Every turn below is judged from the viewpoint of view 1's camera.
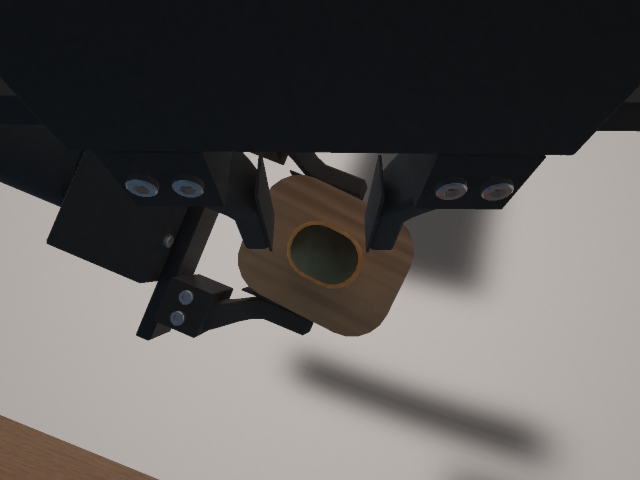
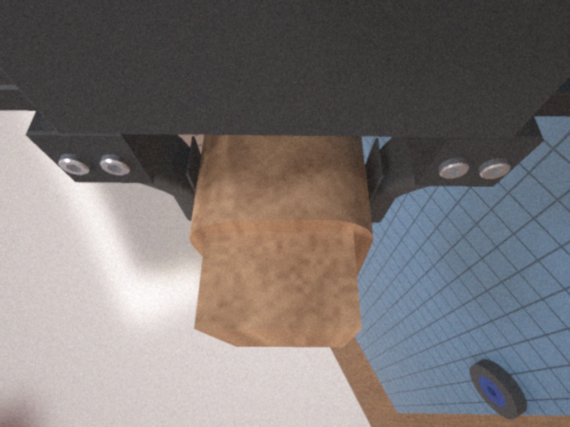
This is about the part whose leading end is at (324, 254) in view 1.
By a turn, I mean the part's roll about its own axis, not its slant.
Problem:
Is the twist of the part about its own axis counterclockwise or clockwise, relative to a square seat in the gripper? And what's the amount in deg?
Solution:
clockwise, 4.5°

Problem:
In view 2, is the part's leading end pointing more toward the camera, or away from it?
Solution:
away
